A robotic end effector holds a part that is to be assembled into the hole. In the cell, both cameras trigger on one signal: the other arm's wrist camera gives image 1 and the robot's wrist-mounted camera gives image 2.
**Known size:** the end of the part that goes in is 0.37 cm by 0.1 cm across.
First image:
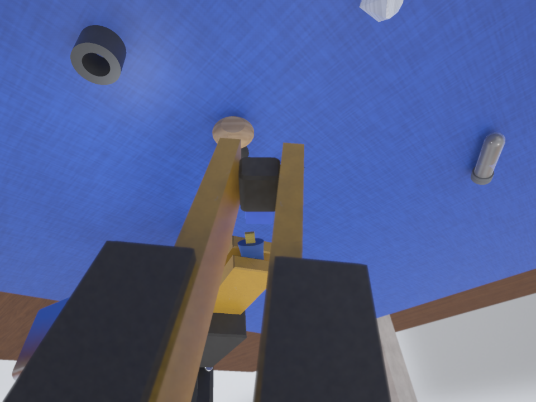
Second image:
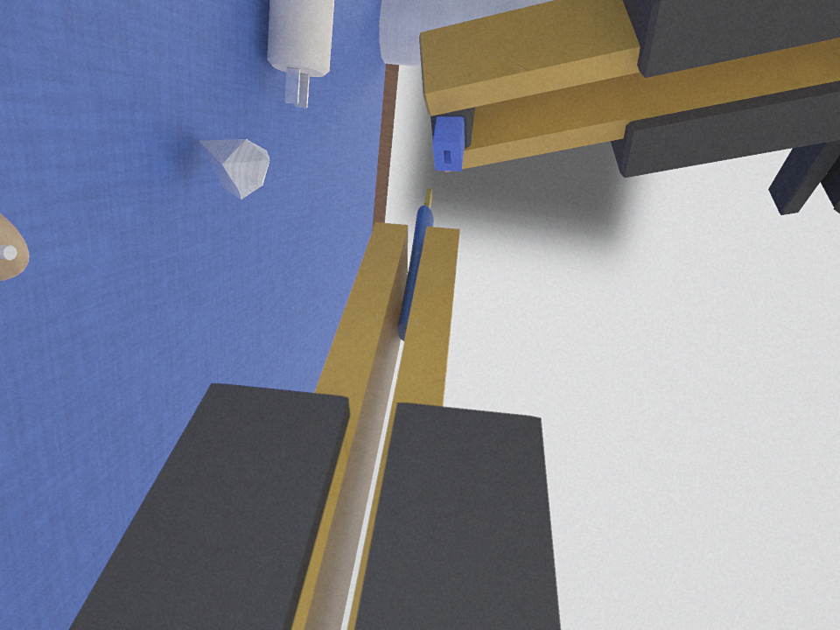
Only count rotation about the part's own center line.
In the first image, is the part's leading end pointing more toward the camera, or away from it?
toward

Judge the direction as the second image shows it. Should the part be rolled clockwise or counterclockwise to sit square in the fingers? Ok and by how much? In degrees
0°

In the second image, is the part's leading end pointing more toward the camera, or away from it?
away
